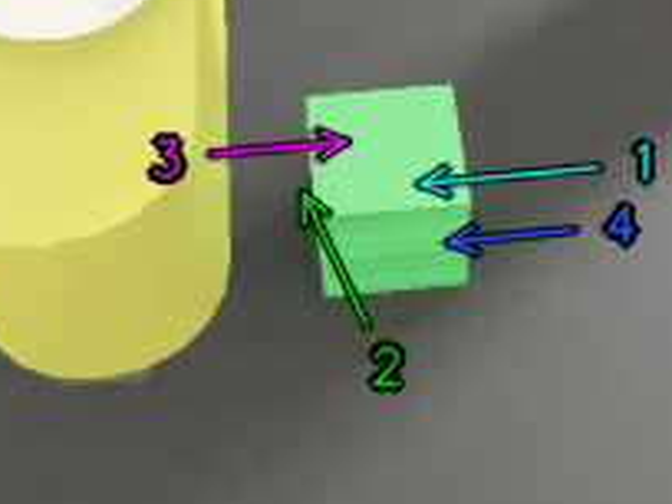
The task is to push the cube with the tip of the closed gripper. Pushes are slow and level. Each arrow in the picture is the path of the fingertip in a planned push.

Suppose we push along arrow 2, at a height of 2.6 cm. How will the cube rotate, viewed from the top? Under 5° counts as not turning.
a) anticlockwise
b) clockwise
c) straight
b
